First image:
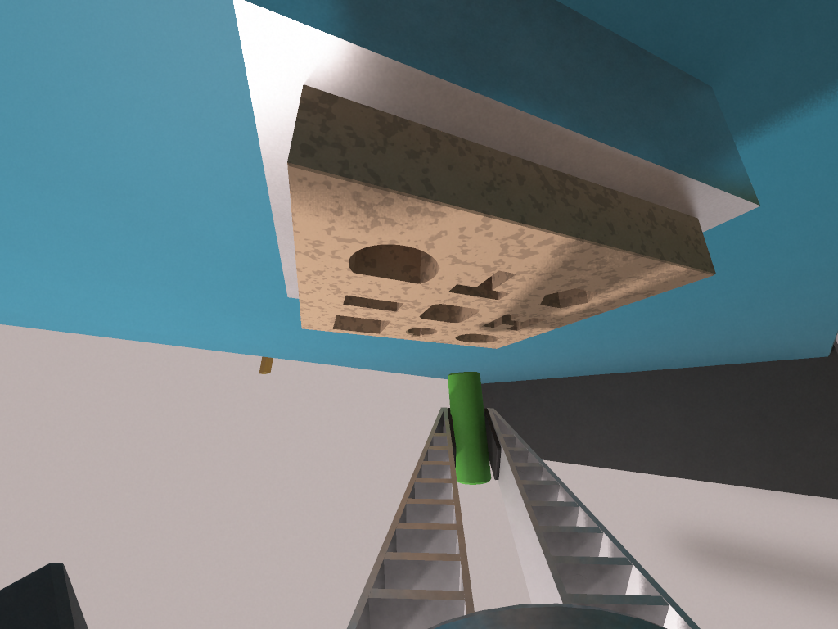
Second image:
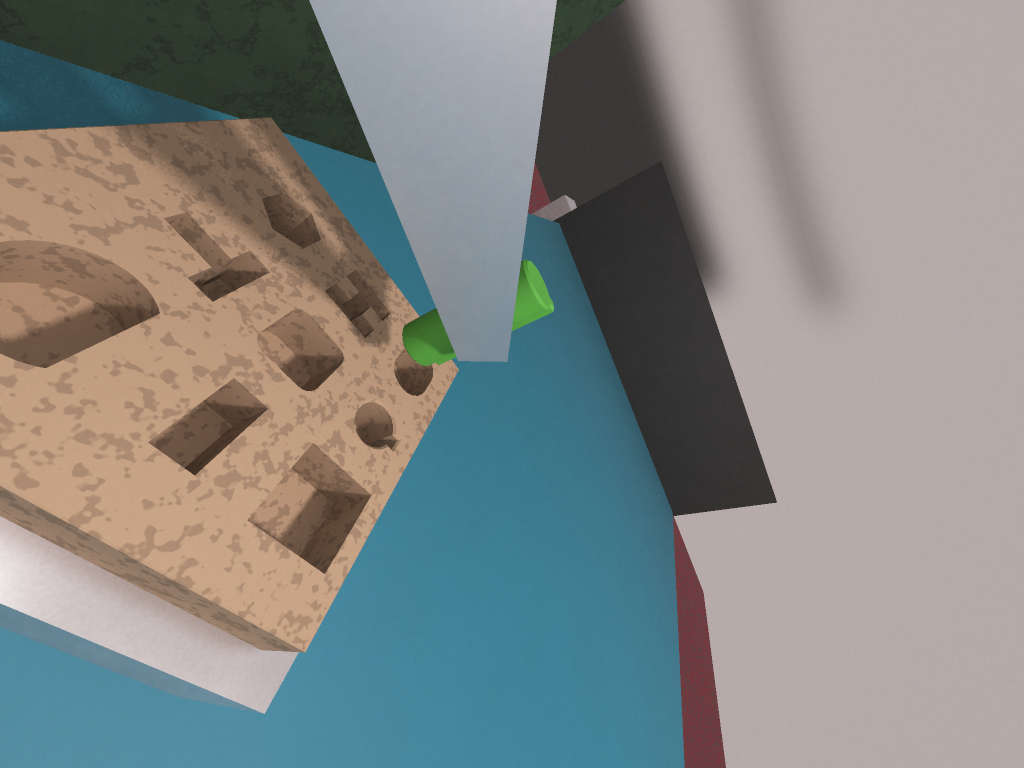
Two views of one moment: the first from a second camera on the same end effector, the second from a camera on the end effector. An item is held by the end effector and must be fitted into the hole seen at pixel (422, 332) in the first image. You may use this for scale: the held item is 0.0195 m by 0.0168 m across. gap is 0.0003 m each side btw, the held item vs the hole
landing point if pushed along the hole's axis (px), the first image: (462,329)
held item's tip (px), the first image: (463,373)
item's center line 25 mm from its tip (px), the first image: (468,424)
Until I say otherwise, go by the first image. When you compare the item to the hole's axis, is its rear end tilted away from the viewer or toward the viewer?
away
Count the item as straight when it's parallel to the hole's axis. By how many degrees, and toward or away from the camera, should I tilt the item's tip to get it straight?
2 degrees, away from the camera.
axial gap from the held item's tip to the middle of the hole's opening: 24.0 mm
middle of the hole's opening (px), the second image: (376,424)
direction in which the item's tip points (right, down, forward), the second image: [-0.86, 0.34, 0.39]
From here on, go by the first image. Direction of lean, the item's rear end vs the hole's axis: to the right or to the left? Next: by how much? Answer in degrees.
4° right
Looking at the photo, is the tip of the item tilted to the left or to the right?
To the left.
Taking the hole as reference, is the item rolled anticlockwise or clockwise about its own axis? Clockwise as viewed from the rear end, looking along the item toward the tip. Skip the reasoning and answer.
anticlockwise
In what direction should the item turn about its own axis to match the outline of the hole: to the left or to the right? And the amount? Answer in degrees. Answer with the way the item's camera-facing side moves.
20° right
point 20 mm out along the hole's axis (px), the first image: (421,367)
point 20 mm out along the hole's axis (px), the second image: (415,409)
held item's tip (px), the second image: (417,345)
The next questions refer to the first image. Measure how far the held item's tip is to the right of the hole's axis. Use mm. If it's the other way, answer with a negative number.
22.5
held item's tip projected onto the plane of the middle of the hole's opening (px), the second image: (373,366)
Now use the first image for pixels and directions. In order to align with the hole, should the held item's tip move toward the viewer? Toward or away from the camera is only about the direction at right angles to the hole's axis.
no
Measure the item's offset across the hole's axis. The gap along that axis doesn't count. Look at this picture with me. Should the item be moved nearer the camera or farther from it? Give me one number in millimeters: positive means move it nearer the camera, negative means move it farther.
-6.6 mm
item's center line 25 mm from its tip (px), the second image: (473,316)
